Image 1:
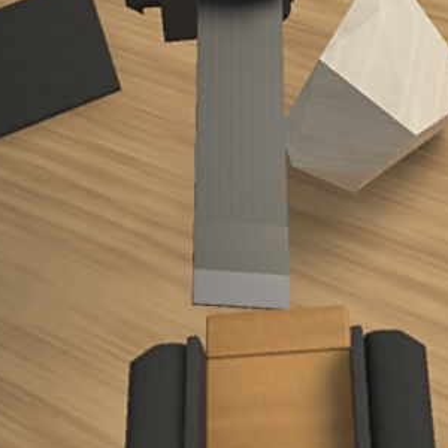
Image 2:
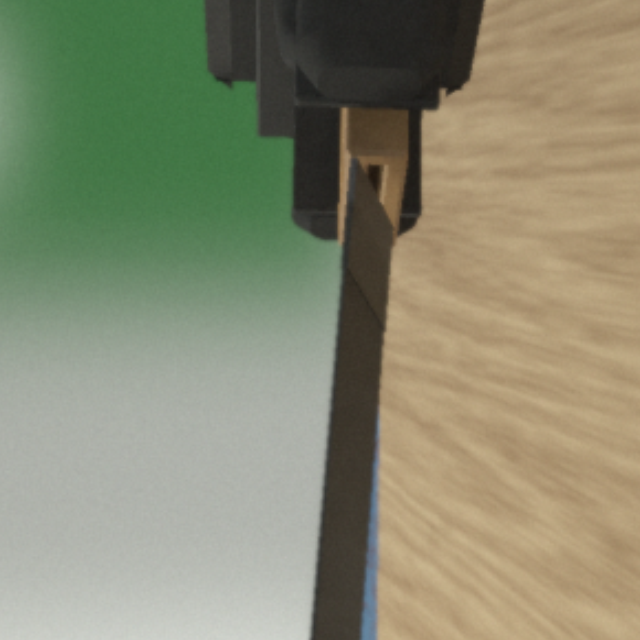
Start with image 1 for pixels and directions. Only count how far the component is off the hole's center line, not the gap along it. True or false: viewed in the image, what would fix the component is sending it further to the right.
True

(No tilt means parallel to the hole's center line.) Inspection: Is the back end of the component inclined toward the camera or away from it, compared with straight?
The back end is inclined 4° toward the camera.
